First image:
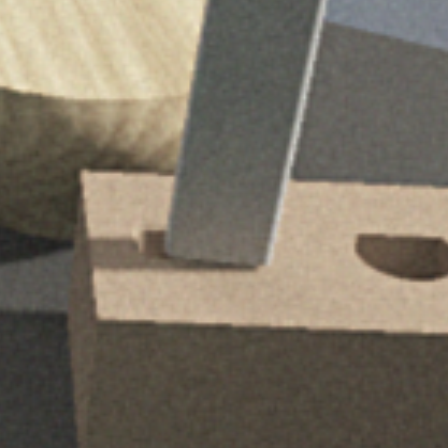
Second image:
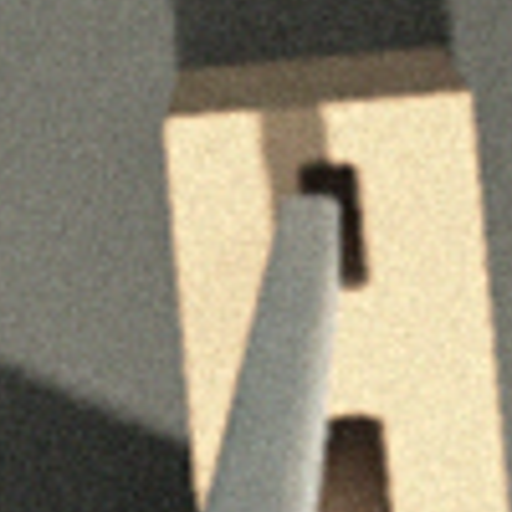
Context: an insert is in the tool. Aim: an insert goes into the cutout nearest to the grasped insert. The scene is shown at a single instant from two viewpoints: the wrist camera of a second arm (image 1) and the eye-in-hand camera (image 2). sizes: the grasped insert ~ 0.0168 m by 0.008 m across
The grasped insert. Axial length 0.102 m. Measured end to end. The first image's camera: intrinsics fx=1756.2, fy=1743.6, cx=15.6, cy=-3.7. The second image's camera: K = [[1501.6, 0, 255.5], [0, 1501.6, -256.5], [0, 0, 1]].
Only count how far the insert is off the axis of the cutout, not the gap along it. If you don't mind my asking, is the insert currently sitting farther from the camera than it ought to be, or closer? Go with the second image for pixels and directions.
farther
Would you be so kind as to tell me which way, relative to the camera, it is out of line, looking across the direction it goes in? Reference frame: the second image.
Away from the camera
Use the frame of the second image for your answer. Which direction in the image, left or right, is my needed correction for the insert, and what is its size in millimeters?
Right, 3.8 mm
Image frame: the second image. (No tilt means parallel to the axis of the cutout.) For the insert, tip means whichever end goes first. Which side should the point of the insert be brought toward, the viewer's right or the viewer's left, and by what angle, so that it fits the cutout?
The viewer's left, 6°
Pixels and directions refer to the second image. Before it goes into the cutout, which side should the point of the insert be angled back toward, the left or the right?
It should be angled back toward the left.
